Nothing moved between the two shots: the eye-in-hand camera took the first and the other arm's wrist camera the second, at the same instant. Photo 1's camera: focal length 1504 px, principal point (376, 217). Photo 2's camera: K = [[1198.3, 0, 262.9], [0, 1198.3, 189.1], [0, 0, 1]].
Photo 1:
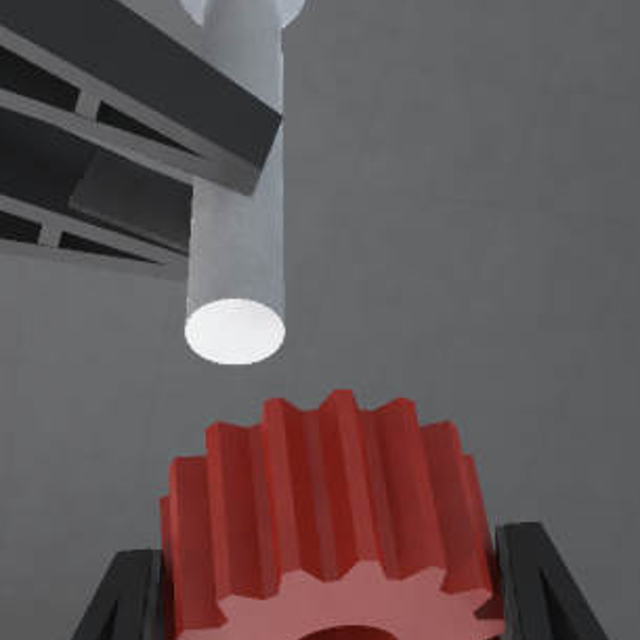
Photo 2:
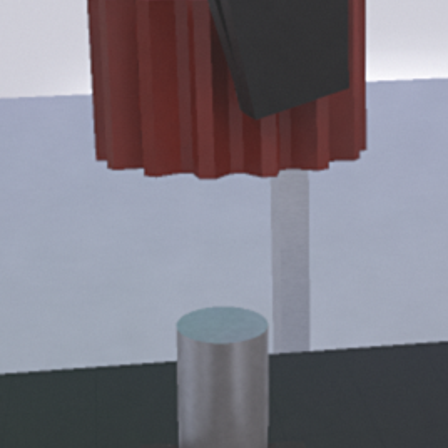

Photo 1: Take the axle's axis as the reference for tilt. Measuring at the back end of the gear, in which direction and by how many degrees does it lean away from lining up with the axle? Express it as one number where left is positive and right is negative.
-4.9°
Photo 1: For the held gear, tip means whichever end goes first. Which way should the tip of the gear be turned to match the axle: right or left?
Right
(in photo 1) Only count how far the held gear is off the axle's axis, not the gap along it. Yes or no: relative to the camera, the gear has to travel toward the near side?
Yes
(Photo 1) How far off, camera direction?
3.3 mm too far from the camera.
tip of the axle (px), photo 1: (235, 332)
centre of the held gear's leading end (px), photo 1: (318, 490)
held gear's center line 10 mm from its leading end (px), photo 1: (331, 586)
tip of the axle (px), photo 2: (222, 324)
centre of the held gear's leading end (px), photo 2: (231, 151)
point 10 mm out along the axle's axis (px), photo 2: (221, 233)
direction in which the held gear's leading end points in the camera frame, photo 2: [0.02, 0.98, 0.22]
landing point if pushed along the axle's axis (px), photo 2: (232, 293)
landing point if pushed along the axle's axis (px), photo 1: (315, 354)
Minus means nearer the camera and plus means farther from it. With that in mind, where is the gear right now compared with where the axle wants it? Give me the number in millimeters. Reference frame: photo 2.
+8.4 mm
